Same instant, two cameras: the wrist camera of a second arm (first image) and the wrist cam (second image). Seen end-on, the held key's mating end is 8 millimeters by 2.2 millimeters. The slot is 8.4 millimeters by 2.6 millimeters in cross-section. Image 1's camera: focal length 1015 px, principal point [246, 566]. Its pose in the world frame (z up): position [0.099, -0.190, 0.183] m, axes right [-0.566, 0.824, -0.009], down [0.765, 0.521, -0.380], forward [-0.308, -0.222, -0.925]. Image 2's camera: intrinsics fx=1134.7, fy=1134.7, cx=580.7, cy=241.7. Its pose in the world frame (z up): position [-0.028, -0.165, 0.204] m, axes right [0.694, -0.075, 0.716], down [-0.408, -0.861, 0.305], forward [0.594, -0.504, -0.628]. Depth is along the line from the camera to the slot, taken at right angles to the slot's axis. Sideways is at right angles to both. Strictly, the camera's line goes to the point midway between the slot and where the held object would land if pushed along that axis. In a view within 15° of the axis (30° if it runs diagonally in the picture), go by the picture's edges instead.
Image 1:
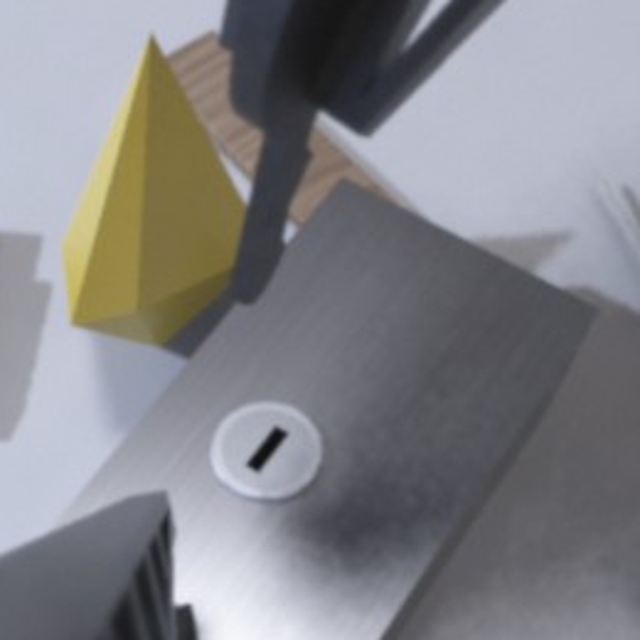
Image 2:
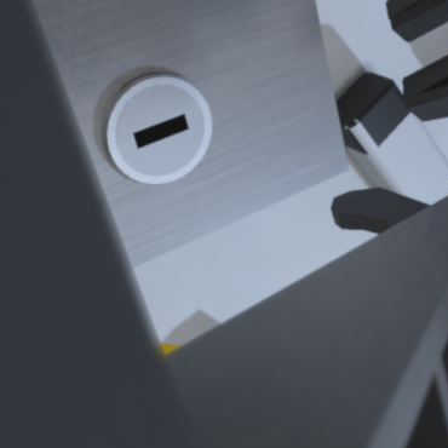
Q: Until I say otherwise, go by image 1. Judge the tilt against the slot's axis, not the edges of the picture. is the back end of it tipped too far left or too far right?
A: right
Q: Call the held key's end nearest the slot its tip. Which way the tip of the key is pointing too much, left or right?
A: It points too much to the left.
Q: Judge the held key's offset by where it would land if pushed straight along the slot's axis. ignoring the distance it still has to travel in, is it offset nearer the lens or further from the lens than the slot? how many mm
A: nearer the lens, 2.8 mm
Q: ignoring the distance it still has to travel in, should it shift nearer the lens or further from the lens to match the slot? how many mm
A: further from the lens, 2.8 mm
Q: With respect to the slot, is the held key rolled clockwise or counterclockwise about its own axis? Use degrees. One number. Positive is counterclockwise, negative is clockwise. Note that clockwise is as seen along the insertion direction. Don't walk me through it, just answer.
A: 0
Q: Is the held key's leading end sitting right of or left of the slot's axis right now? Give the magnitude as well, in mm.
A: Left, 2.3 mm
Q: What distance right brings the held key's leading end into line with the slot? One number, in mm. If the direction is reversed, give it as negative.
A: 2.3
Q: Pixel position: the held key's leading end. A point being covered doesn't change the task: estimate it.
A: [250, 293]
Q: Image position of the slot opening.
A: [267, 449]
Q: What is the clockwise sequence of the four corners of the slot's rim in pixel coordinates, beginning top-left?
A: [275, 425], [289, 433], [258, 474], [244, 465]
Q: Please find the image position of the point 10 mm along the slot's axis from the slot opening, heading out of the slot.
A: [267, 415]
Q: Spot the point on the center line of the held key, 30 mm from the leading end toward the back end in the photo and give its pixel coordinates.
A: [307, 80]
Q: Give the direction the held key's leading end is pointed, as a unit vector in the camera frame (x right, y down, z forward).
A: [-0.16, 0.37, 0.92]
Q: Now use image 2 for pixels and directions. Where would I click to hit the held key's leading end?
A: [344, 201]
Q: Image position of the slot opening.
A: [161, 131]
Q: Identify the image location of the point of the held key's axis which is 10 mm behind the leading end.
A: [383, 217]
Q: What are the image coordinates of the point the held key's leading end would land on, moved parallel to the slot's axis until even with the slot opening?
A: [183, 124]
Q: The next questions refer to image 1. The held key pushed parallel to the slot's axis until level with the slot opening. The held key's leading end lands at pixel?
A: [251, 465]
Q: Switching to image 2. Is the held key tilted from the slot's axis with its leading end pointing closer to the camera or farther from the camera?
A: Farther
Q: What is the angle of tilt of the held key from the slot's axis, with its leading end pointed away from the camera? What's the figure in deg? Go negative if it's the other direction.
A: 9
